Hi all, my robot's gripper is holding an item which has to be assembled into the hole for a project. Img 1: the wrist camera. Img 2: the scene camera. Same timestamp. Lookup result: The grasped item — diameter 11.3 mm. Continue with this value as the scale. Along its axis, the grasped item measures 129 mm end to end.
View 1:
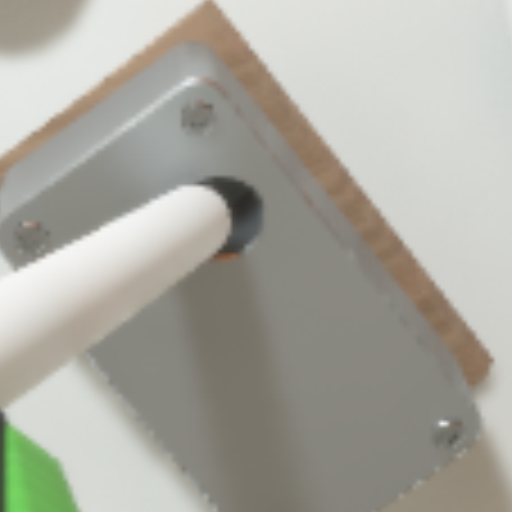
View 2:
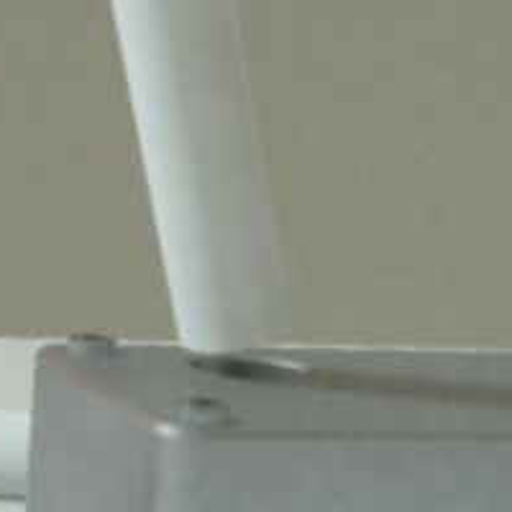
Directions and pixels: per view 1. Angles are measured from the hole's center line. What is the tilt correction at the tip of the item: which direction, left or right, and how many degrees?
Left, 12.0°

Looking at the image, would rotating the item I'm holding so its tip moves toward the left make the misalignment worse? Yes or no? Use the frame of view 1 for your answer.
No

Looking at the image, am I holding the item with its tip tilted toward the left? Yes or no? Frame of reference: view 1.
No

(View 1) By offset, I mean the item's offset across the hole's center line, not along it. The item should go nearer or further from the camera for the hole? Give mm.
Further, 1.7 mm.

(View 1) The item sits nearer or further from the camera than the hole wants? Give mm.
Nearer, 1.7 mm.

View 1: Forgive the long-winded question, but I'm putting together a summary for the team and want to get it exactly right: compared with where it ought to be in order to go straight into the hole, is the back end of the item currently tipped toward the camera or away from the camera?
Toward

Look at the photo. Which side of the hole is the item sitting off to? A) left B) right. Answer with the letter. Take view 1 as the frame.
A

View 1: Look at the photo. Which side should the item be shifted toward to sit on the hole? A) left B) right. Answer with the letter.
B

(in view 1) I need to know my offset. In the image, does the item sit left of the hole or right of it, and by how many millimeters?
Left of it, 4.2 mm
